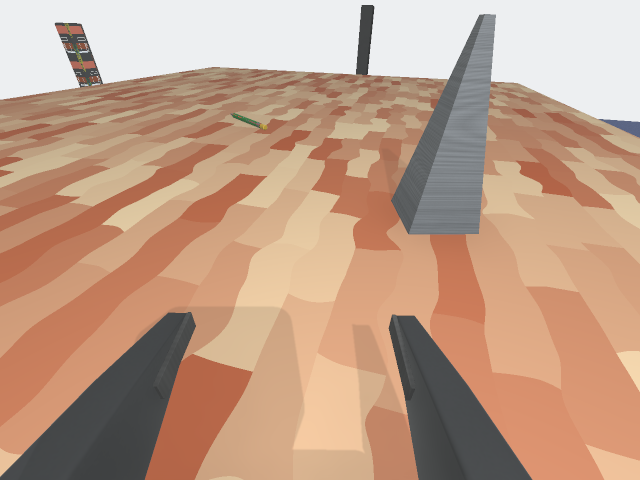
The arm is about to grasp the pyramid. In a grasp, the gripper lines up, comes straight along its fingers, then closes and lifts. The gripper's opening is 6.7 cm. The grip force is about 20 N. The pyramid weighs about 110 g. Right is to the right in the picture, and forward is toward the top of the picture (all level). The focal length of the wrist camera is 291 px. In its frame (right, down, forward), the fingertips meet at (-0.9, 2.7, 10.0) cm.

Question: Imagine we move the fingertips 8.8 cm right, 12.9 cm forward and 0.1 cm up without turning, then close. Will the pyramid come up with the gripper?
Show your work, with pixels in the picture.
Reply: Open fingertips: (384, 172) and (478, 174)
Their height above the table: 3.7 cm
Way in: clear.
The fingers overlap it by 1.7 cm from their tips.
Width at the pads: 3.9 cm
Once gripped, the pads press on it about 10° from head-on.
Weight: about 110 g
Center of mass: (443, 173)
The pads can hold that.
Answer: Yes
